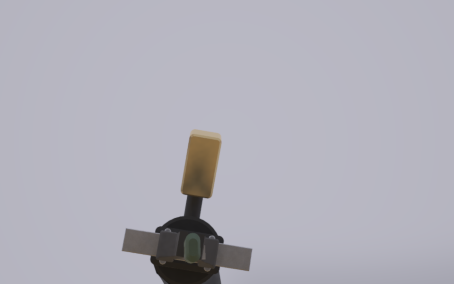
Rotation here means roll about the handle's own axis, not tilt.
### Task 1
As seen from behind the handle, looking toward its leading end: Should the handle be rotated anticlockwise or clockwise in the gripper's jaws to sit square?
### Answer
anticlockwise
